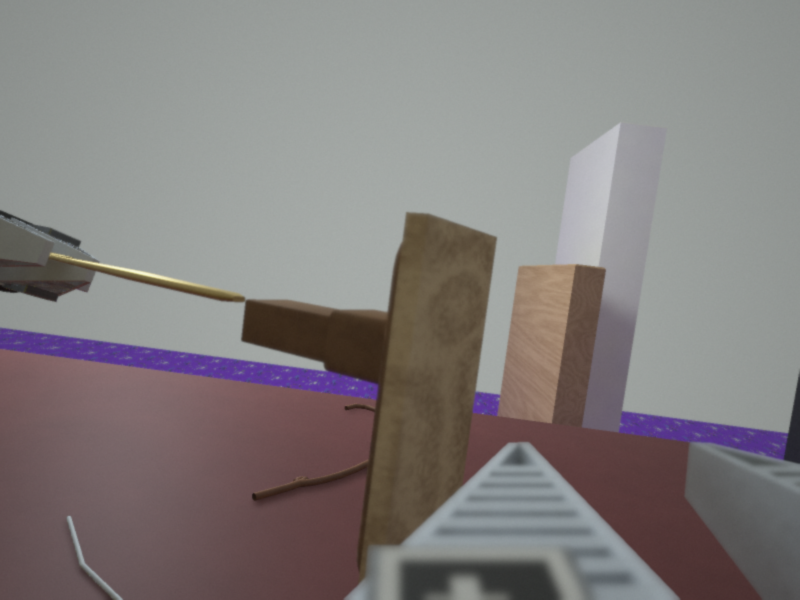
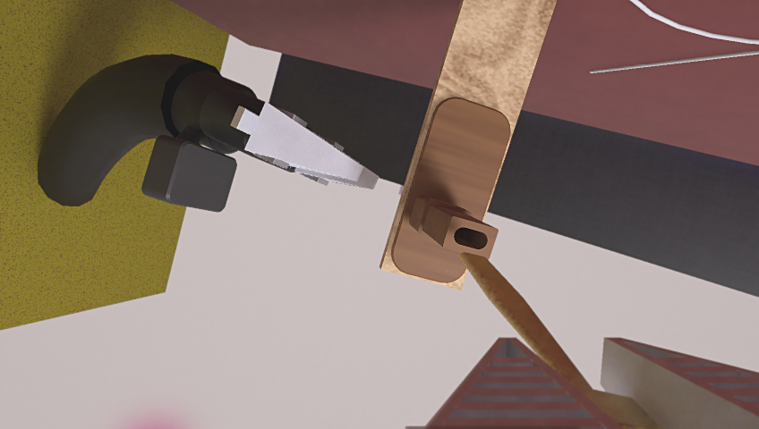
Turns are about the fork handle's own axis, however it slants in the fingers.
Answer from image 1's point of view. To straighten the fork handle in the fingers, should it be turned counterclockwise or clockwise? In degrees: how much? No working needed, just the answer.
Clockwise, 13 degrees

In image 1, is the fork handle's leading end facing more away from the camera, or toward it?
Toward
